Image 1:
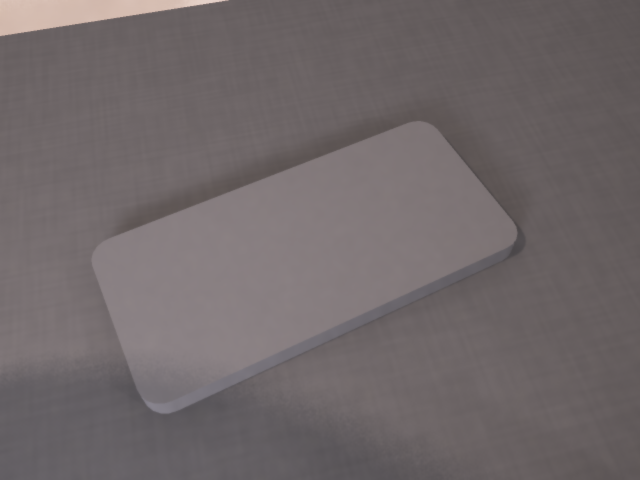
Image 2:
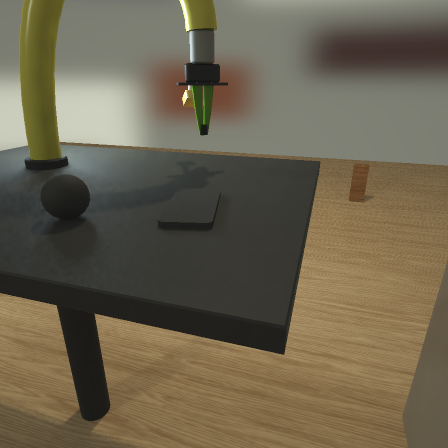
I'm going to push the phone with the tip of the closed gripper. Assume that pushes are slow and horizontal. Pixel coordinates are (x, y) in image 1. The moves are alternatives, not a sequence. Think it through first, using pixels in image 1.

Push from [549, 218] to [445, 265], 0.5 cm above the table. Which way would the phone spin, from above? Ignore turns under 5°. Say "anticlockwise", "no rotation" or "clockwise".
Center of mass: [306, 249]
Looking along the push, its line passes 3.1 cm left of the center of mass.
Pushing on the left turns it clockwise.
Answer: clockwise

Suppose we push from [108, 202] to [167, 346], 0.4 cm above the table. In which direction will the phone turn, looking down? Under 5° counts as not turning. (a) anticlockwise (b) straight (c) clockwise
Center of mass: [306, 249]
Looking along the push, its line passes 6.4 cm right of the center of mass.
Pushing on the right turns it counterclockwise.
Answer: a

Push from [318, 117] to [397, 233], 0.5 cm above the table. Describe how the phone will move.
Center of mass: [306, 249]
Looking along the push, its line passes 3.6 cm left of the center of mass.
Pushing on the left turns it clockwise.
Answer: It slides, and turns clockwise by about 30° (seen from above).

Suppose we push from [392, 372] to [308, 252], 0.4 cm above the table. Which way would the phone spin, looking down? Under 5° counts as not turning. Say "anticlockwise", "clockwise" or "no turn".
Center of mass: [306, 249]
The line of the push goes through the center of mass.
That leaves almost no lever to turn it.
Answer: no turn

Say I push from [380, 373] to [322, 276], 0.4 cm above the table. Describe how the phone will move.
Center of mass: [306, 249]
The line of the push goes through the center of mass.
That leaves almost no lever to turn it.
Answer: It slides along with almost no turn.

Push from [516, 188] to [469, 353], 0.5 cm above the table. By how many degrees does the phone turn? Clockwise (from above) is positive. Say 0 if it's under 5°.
Center of mass: [306, 249]
Looking along the push, its line passes 7.2 cm left of the center of mass.
Pushing on the left turns it clockwise.
Answer: 33

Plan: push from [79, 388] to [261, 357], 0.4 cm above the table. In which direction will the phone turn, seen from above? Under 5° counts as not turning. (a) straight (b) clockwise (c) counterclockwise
Center of mass: [306, 249]
Looking along the push, its line passes 4.2 cm right of the center of mass.
Pushing on the right turns it counterclockwise.
Answer: c

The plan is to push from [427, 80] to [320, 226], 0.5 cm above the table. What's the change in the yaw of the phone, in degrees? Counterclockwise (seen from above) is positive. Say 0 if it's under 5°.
Center of mass: [306, 249]
Looking along the push, its line passes 0.1 cm right of the center of mass.
The fingertip meets that side 57° from head-on, so it slides along it, and the force ends up left of the center of mass.
That turns it clockwise.
Answer: -20
